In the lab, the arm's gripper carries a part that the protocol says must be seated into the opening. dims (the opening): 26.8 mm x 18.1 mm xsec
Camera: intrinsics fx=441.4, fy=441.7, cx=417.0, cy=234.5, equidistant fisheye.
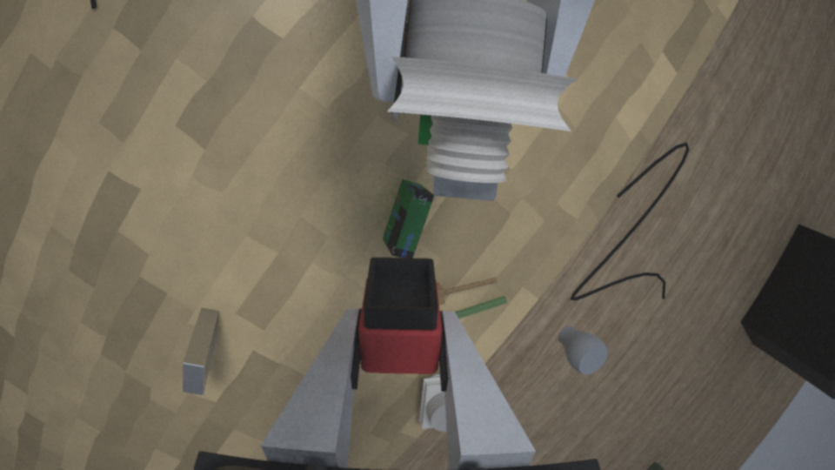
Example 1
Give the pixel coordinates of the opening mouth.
(401, 281)
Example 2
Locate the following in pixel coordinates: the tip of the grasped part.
(460, 188)
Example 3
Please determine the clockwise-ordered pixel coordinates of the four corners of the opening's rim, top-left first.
(374, 259), (429, 260), (433, 306), (368, 305)
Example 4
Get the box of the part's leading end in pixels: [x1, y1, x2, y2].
[432, 178, 493, 201]
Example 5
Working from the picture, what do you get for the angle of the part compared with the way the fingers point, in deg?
0.0
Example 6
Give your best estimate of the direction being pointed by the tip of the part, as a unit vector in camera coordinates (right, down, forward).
[-0.08, 0.95, 0.31]
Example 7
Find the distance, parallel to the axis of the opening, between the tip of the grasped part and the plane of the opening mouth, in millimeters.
30.3 mm
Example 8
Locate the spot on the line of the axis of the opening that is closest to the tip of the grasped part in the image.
(403, 186)
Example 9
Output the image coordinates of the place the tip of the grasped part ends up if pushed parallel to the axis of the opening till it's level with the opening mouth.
(452, 282)
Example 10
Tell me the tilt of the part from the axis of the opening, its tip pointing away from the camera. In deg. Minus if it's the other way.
-7.5
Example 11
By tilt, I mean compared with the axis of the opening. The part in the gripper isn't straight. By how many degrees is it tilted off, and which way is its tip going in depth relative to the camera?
7.5°, tip toward the camera
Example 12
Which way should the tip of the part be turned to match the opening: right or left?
Right
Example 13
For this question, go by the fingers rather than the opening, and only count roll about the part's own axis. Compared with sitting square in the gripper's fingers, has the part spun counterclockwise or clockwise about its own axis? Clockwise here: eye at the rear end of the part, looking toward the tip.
Clockwise
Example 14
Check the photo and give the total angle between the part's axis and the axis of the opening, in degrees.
7.9
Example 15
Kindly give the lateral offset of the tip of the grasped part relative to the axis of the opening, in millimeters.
15.6
